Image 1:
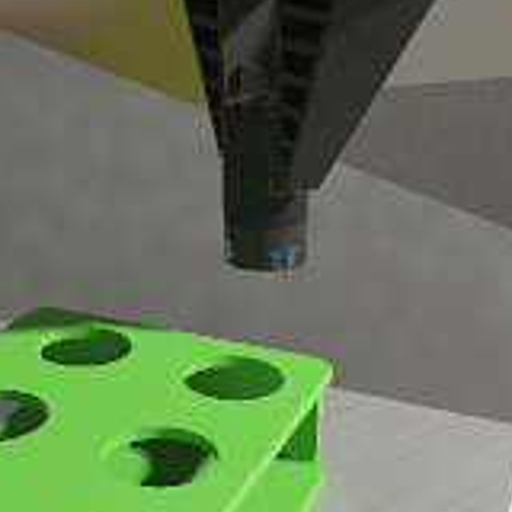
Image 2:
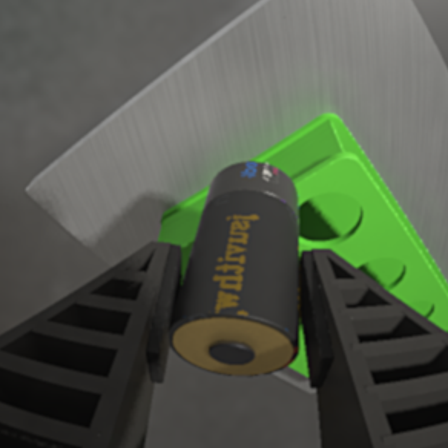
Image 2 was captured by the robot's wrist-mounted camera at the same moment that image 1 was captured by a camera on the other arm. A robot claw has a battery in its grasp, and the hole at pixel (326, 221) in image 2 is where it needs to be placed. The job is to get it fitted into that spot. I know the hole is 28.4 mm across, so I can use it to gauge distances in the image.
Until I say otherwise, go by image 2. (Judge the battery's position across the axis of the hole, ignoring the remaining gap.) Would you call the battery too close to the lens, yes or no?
Yes
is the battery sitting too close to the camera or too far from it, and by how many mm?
too close to the camera, 33.8 mm
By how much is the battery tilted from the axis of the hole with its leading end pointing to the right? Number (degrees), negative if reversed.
5
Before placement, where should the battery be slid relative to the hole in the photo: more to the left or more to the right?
It should be slid more to the right.
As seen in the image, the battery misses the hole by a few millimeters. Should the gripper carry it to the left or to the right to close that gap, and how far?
To the right, 22.6 mm
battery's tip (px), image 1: (266, 261)
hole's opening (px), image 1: (233, 377)
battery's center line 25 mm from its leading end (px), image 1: (265, 181)
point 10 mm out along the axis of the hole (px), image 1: (234, 343)
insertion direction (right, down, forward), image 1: [-0.02, 0.98, 0.22]
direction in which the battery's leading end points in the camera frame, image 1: [0.02, 0.99, 0.14]
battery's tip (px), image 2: (252, 197)
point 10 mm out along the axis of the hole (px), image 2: (331, 240)
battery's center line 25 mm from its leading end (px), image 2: (244, 261)
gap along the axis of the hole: 20.1 mm
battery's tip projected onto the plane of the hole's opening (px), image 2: (251, 159)
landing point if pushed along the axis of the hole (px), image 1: (264, 322)
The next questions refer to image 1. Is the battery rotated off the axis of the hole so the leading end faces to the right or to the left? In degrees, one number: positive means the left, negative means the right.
-2
